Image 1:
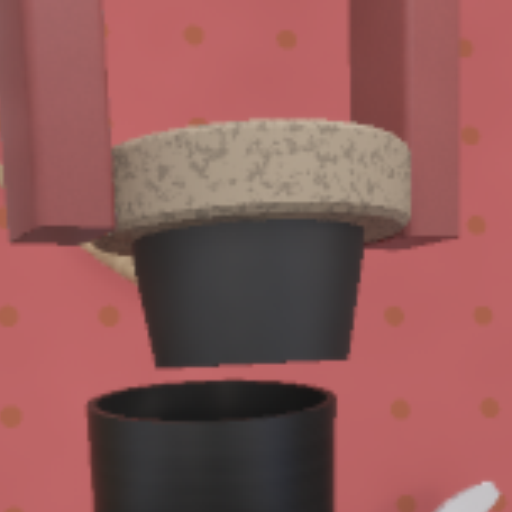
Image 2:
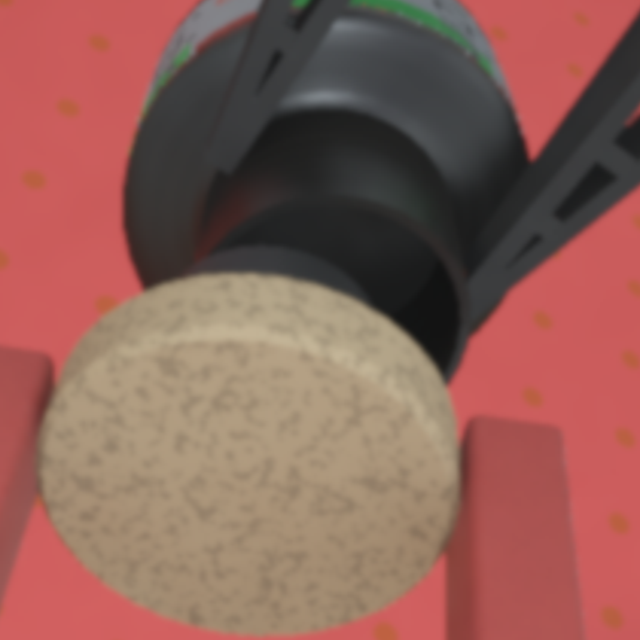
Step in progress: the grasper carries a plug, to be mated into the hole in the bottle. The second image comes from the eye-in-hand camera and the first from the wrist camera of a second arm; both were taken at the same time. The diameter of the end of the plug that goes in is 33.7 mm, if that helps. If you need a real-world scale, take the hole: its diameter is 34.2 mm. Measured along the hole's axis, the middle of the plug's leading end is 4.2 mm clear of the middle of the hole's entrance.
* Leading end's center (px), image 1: [251, 364]
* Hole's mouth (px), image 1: [210, 398]
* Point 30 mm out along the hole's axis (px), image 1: [204, 184]
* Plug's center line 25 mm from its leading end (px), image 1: [245, 192]
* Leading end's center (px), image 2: [267, 343]
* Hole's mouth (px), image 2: [327, 328]
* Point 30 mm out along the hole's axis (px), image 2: [329, 462]
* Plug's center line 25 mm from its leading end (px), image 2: [247, 477]
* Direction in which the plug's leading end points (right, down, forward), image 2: [0.11, -0.68, 0.73]
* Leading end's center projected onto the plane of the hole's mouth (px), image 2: [268, 326]
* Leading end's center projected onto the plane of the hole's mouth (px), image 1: [251, 392]
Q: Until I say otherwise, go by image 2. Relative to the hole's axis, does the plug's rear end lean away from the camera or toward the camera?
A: Away
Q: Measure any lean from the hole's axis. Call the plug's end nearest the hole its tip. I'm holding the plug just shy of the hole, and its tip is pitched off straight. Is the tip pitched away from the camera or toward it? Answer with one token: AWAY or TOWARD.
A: TOWARD
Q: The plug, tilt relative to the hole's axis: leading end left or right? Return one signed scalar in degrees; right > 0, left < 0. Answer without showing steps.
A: 4
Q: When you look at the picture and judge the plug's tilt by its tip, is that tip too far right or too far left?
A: The tip is too far right.
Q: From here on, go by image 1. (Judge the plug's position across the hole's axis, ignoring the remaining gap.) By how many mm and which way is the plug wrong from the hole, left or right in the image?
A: 6.2 mm right
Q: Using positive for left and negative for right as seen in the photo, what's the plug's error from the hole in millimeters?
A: -6.2 mm
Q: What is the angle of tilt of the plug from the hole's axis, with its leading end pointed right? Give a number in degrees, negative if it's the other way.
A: 1
